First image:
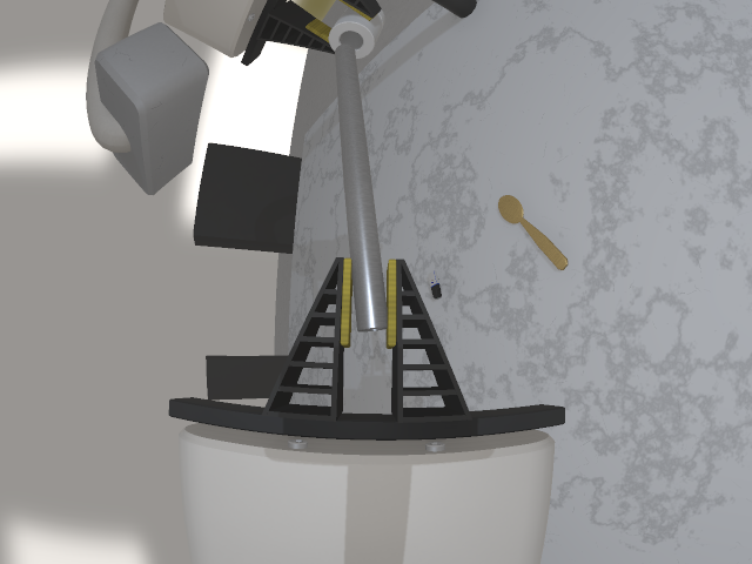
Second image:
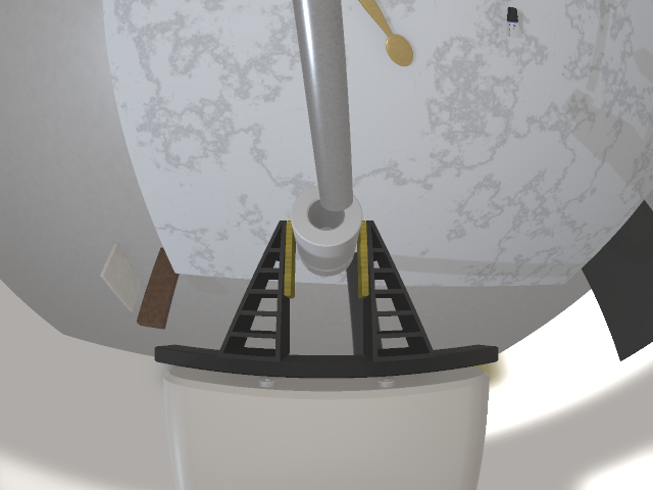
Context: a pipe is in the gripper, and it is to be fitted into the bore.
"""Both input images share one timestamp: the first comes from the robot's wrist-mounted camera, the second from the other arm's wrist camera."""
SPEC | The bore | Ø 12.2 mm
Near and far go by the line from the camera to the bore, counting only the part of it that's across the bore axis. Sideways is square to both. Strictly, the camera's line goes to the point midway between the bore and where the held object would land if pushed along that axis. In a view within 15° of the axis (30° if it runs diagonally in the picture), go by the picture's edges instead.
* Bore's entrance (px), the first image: (351, 41)
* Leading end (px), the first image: (345, 51)
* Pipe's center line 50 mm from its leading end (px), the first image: (351, 119)
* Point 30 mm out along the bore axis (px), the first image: (334, 71)
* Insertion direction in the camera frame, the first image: [0.19, -0.93, 0.31]
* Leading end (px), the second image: (336, 200)
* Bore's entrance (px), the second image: (326, 212)
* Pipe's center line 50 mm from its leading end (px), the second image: (320, 30)
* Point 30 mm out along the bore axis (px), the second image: (326, 149)
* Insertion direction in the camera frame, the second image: [0.00, 0.41, 0.91]
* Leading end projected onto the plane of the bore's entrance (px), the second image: (336, 211)
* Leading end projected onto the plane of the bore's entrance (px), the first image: (348, 45)
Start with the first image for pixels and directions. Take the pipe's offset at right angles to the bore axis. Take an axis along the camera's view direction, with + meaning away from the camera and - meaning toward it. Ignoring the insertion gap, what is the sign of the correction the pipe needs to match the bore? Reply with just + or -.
-
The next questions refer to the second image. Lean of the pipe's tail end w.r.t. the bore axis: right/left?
Left
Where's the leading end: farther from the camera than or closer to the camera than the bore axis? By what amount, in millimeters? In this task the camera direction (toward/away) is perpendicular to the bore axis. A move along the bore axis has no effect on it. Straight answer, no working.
Farther, 0.4 mm
